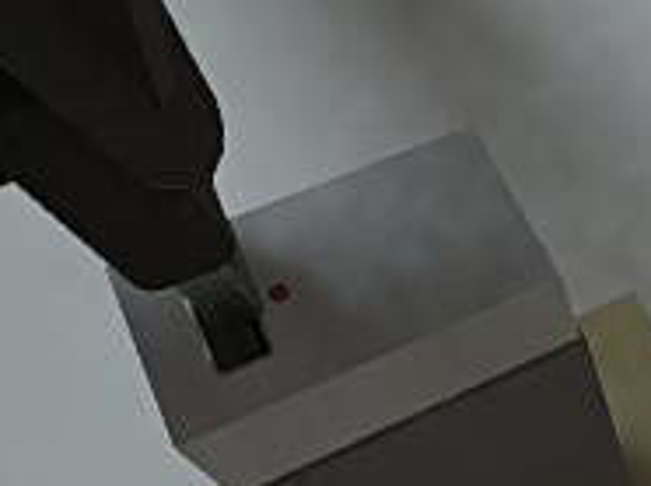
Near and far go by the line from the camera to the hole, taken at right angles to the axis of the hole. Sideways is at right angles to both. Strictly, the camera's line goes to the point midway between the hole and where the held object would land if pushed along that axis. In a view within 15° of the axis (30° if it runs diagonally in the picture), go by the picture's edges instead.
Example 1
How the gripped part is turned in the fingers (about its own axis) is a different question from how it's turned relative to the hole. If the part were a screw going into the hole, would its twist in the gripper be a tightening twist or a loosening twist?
It would be a loosening twist of 29 degrees.
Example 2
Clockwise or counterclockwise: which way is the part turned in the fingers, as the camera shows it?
counterclockwise
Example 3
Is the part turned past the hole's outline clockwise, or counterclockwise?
clockwise
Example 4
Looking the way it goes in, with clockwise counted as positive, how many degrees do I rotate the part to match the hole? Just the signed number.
-4
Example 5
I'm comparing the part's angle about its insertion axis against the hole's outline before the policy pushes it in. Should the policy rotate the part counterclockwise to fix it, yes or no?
Yes.
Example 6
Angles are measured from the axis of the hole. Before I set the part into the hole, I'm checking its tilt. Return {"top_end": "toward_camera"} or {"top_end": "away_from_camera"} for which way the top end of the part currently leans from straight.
{"top_end": "toward_camera"}
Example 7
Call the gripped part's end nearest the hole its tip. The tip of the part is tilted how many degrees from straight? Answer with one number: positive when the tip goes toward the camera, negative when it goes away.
-5°
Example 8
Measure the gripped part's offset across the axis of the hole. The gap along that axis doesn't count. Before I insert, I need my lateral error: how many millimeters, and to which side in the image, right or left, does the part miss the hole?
2.5 mm, right
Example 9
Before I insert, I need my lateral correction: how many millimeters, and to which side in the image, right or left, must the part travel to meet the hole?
2.5 mm, left
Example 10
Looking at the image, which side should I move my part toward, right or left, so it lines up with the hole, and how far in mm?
Left, 2.5 mm
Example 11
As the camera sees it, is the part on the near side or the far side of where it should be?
the far side
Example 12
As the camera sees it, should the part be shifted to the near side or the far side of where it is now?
the near side
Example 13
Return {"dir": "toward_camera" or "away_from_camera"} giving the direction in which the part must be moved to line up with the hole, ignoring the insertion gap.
{"dir": "toward_camera"}
